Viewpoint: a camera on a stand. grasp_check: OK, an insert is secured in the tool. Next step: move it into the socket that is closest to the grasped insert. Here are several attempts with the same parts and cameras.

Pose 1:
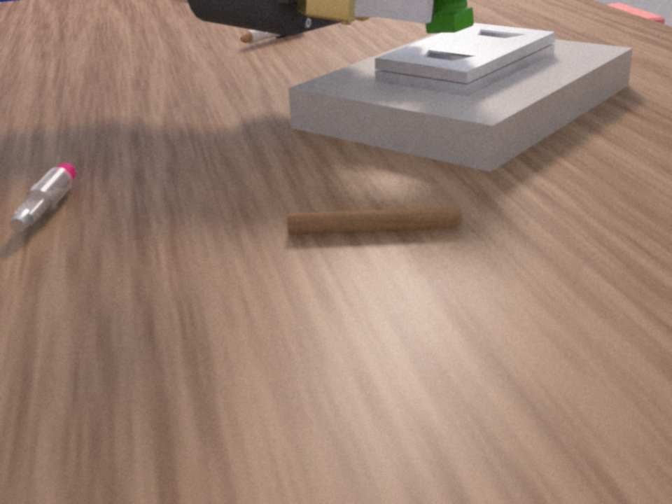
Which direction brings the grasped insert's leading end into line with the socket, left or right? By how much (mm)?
0.0 mm

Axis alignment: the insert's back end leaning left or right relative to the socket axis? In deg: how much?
6° left
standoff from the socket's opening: 12.6 mm

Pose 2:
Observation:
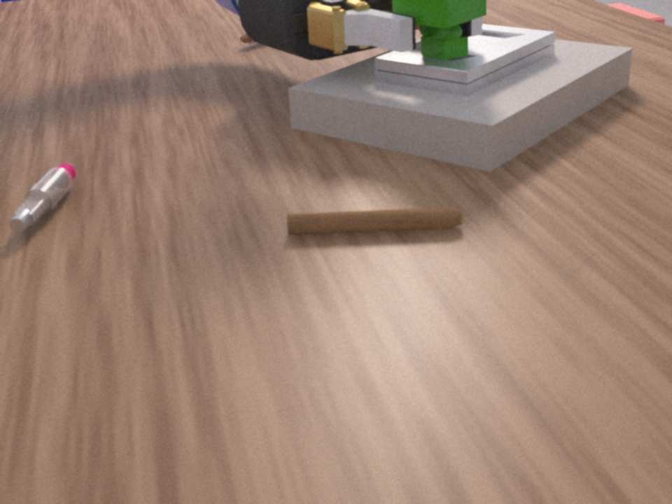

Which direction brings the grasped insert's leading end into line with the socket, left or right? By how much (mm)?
2.2 mm right

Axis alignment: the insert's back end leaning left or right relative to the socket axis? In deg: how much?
2° left
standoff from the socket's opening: 0.5 mm

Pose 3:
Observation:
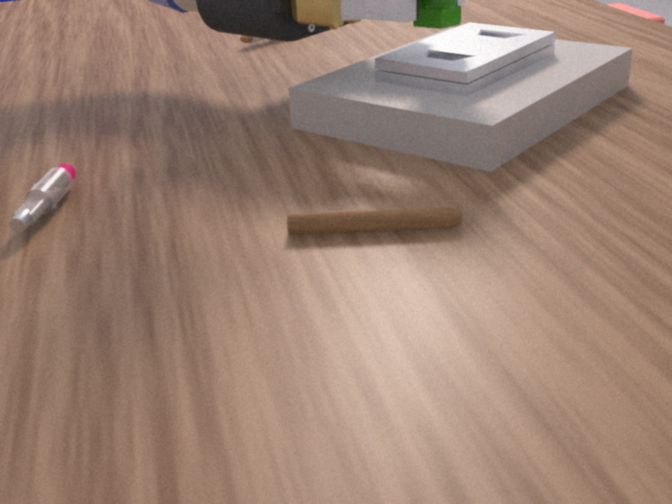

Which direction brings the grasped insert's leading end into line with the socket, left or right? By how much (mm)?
6.4 mm right

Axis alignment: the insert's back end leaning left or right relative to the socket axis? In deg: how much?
0°
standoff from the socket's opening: 14.1 mm

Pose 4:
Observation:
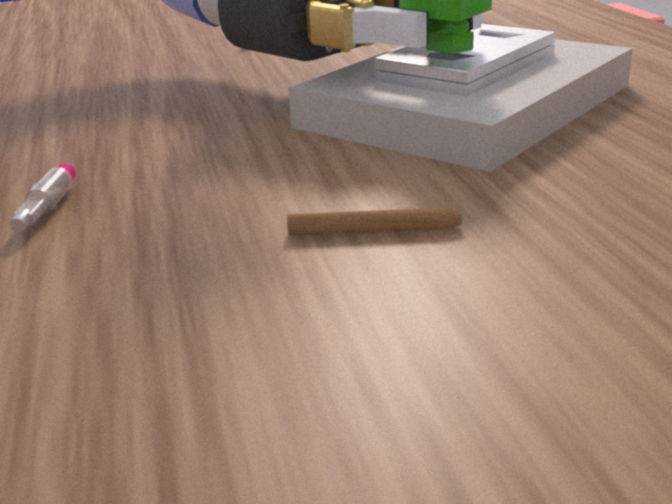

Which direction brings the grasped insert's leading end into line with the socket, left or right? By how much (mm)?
0.0 mm

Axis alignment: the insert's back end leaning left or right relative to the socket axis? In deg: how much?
0°
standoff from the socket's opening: 2.8 mm

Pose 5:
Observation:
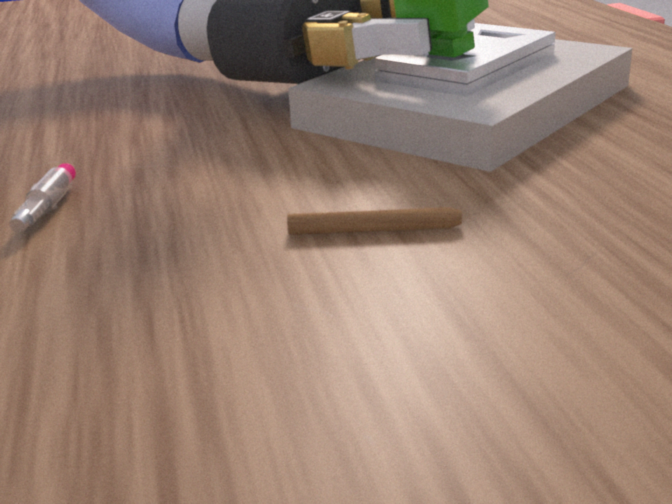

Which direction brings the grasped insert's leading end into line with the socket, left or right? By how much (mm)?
1.1 mm left

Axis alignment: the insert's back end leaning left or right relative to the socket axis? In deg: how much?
7° left
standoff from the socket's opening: 1.5 mm

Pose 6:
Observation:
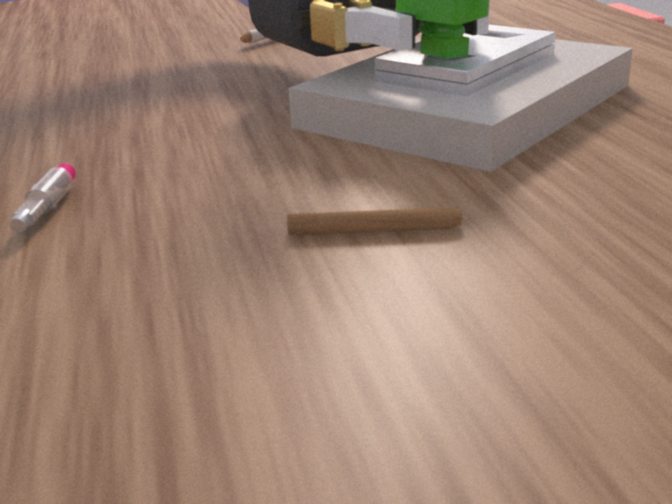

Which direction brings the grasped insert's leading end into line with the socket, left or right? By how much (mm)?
2.8 mm right

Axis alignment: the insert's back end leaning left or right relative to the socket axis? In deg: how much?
3° right
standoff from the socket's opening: 1.8 mm

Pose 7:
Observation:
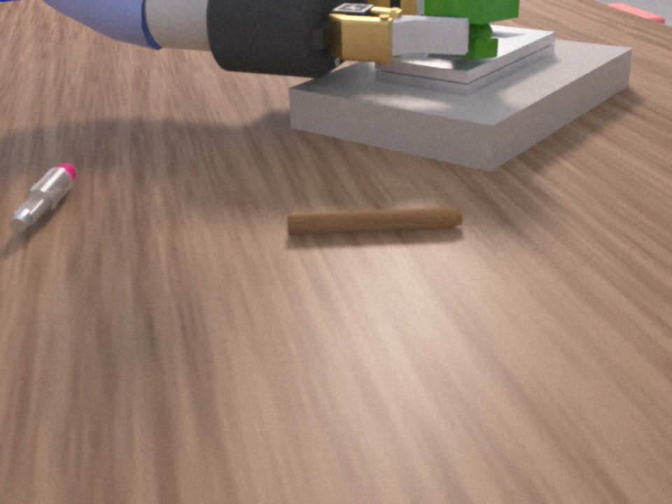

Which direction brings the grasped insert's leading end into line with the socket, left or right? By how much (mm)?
11.6 mm left

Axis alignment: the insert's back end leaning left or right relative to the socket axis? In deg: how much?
2° right
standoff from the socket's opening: 1.3 mm

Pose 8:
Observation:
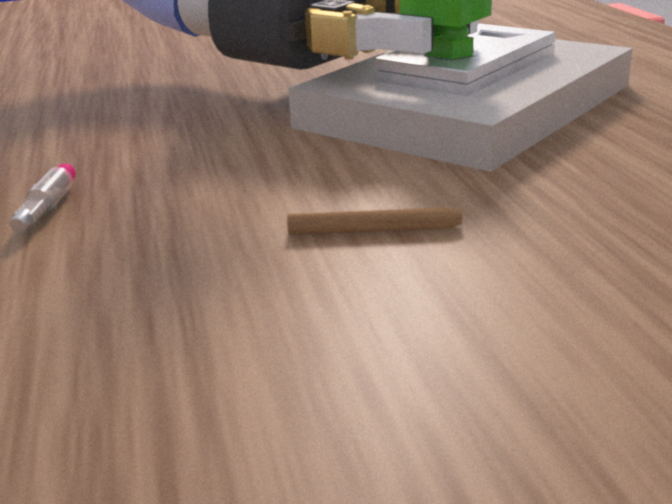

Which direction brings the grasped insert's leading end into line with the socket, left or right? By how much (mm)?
0.0 mm

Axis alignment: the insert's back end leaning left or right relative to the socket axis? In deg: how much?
0°
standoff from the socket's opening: 0.1 mm
